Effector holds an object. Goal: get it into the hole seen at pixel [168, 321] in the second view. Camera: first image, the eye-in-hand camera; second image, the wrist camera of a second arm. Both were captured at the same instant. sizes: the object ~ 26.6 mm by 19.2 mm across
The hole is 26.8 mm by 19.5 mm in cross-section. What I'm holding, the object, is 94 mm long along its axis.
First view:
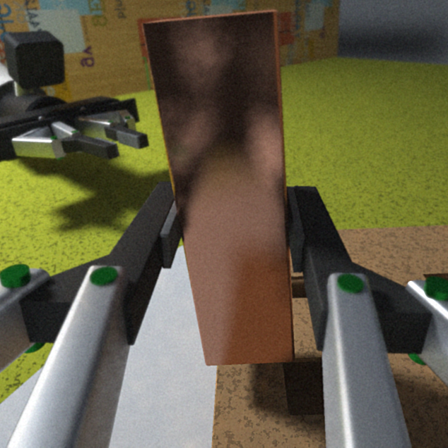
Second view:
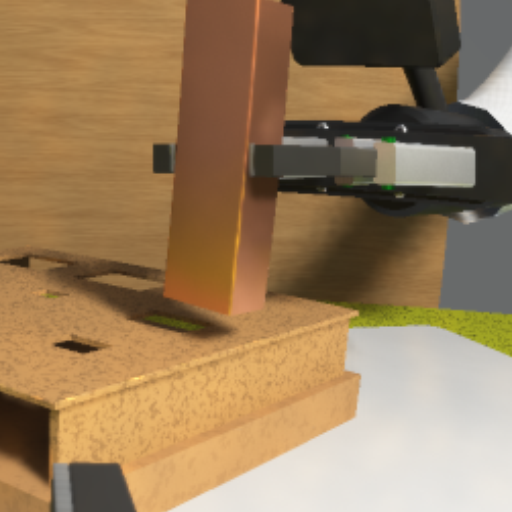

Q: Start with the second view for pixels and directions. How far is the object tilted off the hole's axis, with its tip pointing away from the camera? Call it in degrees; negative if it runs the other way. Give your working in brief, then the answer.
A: If it were straight, the object would be seen about 78° from end-on
It's seen about 77° from end-on
Its tail end leans 78 - 77 = 1° towards the camera, so its tip points away from the camera
So: 1

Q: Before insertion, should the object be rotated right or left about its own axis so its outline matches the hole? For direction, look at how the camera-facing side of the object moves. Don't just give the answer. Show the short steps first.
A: Across its tip, its midline runs from (181, 292) to (247, 312)
Matched to the hole, that would run from (180, 292) to (248, 312)
So it's rolled about 2° left
So: right

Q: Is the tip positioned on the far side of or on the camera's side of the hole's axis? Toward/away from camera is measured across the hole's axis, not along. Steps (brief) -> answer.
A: The second view: tip at (213, 302), hole at (168, 321)
The first view: tip at (250, 337), hole at (328, 383)
Let g be the gap along the axis, d the offset away from the second view's camera, and s the offset to the right in the second view
s ≈ 14.4 mm
In the second view it looks 6.8 mm out along the axis: 0.97 g + 0.23 d - 0.01 s = 6.8
In the first view it looks -24.8 mm across the axis (right is positive): 0.78 d - 0.62 s = -24.8
Solving: g = 12.0 mm, d = -20.3 mm
So: camera's side

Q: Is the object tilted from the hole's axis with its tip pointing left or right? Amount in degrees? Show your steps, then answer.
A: Tip at (213, 302)
50 mm back along its center line: (229, 143)
If it were straight, that would be at (221, 142)
The difference has a component of 8.1 px right
At about 3.3 px/mm, that's 8.1 / 3.3 = 2.5 mm
Its tail end leans asin(2.5 / 50) = 3° that way, so its tip points left
So: left, 3°

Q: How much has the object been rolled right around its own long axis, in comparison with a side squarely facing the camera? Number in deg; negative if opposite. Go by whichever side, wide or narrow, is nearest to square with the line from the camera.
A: -36

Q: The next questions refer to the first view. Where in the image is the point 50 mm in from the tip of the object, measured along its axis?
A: (234, 197)

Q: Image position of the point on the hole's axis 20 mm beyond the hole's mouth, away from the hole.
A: (331, 334)

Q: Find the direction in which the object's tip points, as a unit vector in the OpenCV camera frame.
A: [0.08, 0.91, 0.41]

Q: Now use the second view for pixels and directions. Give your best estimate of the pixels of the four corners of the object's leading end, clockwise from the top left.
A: (161, 295), (199, 289), (265, 308), (229, 315)

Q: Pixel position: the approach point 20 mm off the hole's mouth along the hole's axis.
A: (171, 263)

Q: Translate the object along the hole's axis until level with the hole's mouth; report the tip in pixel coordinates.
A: (211, 338)

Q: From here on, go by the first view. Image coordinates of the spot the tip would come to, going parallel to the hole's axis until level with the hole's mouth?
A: (251, 364)

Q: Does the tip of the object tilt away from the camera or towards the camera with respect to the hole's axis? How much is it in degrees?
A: away, 1°

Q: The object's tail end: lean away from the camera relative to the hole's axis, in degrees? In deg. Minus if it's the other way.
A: -1
